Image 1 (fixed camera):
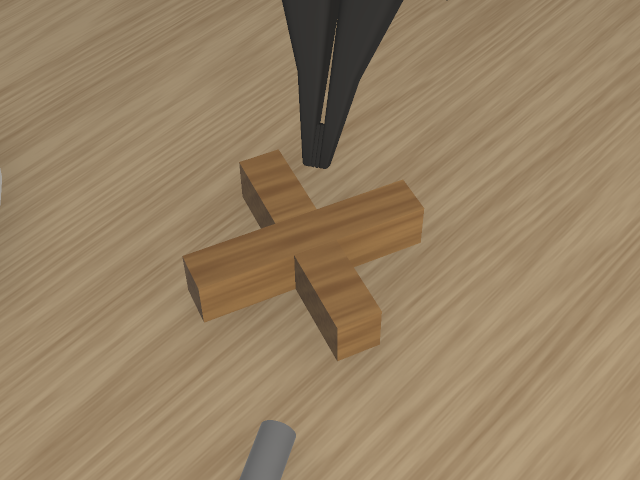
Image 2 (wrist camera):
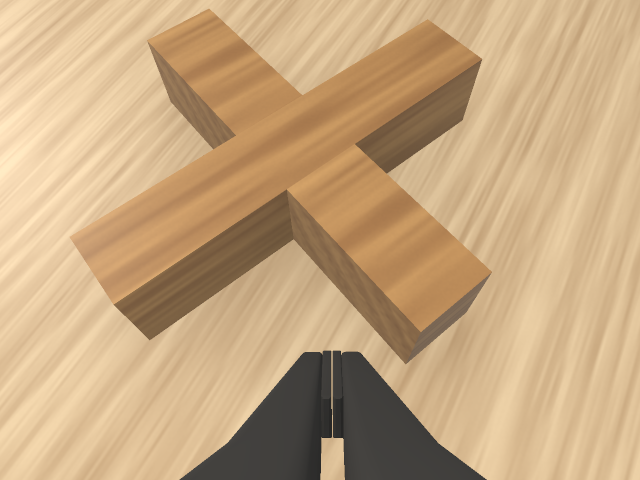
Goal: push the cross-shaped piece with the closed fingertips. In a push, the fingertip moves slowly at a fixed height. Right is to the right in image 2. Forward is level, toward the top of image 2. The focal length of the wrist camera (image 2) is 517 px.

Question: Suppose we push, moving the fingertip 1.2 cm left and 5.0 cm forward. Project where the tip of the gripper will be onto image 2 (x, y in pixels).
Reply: (287, 187)

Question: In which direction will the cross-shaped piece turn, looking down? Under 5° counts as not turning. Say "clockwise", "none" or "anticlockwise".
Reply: none

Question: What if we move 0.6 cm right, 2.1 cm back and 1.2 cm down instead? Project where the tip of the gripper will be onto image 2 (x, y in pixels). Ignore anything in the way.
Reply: (357, 470)

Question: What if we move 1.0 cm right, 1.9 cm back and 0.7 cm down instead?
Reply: (375, 457)
